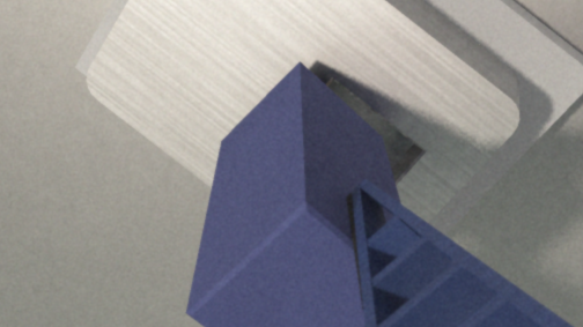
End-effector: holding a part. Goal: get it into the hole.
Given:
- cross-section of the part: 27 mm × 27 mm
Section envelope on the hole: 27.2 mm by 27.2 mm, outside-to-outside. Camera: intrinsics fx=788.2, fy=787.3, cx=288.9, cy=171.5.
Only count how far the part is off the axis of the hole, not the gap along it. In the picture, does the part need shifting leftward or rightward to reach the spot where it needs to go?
It needs shifting rightward.
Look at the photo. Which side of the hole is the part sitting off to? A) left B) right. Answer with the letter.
A
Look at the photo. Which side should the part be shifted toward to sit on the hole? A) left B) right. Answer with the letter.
B
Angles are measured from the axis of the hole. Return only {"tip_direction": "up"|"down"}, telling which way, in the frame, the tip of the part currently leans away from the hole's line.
{"tip_direction": "up"}
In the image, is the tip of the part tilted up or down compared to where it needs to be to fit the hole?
up
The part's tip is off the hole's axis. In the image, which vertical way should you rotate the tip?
Down
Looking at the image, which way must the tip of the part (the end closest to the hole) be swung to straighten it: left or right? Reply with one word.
right
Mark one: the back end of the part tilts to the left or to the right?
right
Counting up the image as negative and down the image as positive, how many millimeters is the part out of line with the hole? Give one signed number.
-6 mm
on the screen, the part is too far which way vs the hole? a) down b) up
b
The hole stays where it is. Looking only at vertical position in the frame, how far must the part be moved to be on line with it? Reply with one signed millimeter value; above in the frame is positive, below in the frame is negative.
-6 mm
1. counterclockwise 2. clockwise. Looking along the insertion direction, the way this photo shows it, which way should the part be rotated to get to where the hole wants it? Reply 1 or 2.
1
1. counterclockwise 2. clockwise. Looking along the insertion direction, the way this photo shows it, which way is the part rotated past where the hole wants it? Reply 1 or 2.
2
